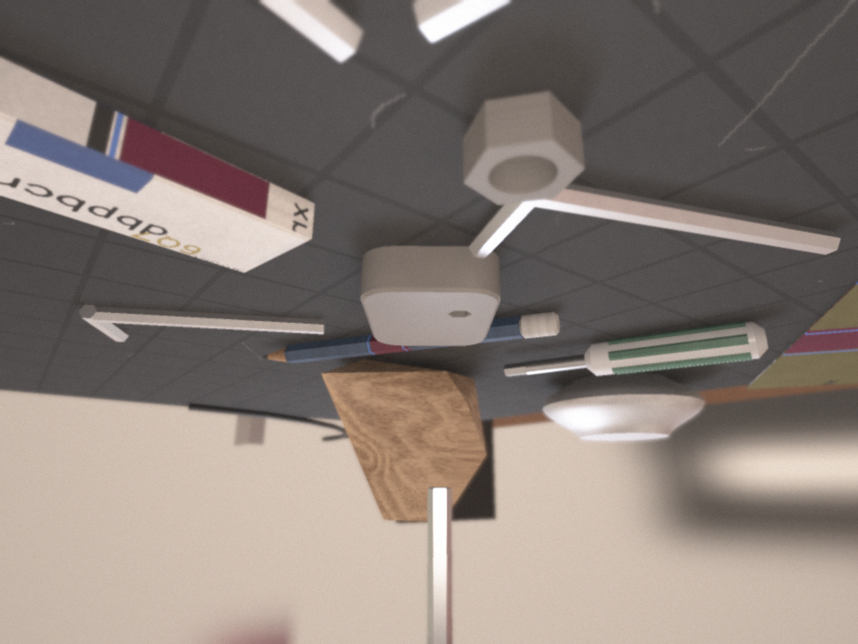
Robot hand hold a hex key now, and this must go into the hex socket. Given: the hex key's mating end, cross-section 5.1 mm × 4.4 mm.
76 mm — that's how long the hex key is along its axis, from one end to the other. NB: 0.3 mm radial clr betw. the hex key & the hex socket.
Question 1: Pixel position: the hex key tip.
(439, 487)
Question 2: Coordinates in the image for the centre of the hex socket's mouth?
(459, 314)
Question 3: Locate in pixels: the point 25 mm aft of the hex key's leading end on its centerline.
(439, 616)
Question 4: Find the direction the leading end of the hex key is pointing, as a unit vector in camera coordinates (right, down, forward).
[0.01, -0.95, 0.30]
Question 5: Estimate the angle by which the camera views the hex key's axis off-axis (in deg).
90 deg
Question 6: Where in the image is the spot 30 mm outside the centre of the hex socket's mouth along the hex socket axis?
(461, 430)
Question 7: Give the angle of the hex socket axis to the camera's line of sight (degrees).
72 deg
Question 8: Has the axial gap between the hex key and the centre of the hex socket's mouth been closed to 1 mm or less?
No
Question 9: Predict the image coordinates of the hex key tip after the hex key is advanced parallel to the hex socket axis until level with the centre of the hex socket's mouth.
(439, 299)
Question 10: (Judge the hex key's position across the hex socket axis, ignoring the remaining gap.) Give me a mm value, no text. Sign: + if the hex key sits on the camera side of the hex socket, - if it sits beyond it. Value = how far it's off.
11.6
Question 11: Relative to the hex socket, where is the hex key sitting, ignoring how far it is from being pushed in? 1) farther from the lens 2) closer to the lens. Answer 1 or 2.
2
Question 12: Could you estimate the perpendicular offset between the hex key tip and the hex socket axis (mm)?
12.7 mm
